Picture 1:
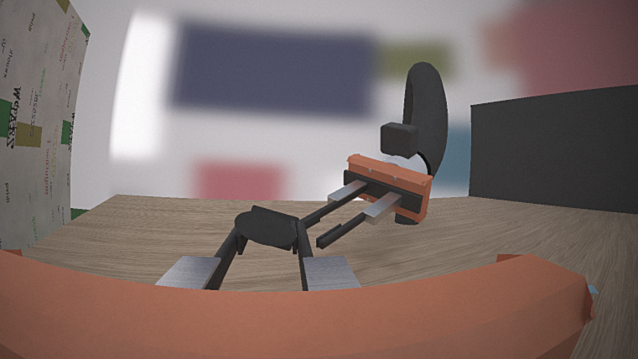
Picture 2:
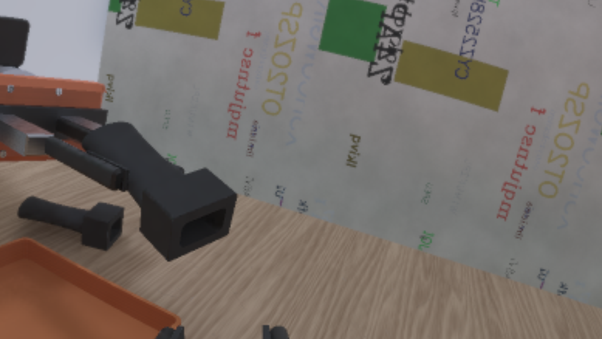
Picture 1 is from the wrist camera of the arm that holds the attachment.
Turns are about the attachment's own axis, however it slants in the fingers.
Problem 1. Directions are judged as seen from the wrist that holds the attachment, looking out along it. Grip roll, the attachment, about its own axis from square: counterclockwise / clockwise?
Clockwise

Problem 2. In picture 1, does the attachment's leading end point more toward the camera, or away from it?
Away

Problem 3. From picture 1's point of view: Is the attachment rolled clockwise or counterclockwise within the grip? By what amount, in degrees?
17 degrees clockwise
